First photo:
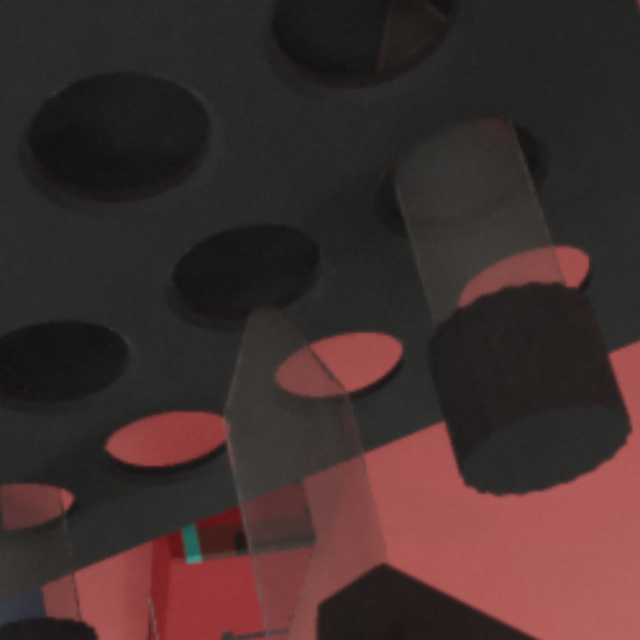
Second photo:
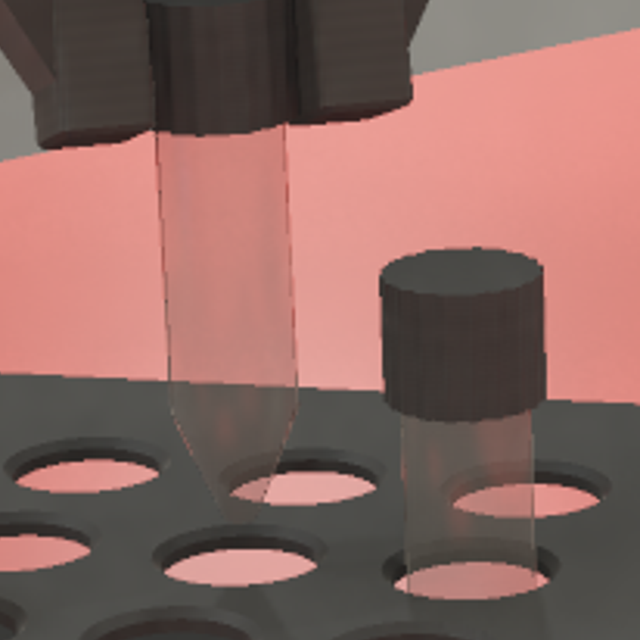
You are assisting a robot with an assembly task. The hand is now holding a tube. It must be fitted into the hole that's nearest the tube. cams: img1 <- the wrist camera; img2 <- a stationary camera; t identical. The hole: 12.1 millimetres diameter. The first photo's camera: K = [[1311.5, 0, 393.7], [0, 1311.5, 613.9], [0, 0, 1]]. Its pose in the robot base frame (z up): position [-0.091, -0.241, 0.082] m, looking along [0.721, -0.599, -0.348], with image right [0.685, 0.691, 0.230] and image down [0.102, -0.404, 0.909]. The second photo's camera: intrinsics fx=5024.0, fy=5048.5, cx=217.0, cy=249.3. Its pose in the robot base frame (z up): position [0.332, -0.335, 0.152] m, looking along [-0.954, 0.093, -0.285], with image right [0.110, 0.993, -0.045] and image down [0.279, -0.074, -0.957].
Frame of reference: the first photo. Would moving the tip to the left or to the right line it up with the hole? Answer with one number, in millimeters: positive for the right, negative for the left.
-1
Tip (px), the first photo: (264,314)
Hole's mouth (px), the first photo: (250,281)
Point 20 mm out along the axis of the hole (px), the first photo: (302,505)
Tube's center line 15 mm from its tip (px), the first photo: (302,483)
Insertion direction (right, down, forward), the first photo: [-0.23, -0.91, 0.35]
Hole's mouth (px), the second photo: (239,553)
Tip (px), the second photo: (240,518)
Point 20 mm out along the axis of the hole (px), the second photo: (228,302)
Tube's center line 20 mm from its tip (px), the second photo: (227,265)
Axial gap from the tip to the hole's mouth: 3 mm
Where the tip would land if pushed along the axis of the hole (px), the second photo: (242,556)
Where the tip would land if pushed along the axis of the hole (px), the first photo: (257,282)
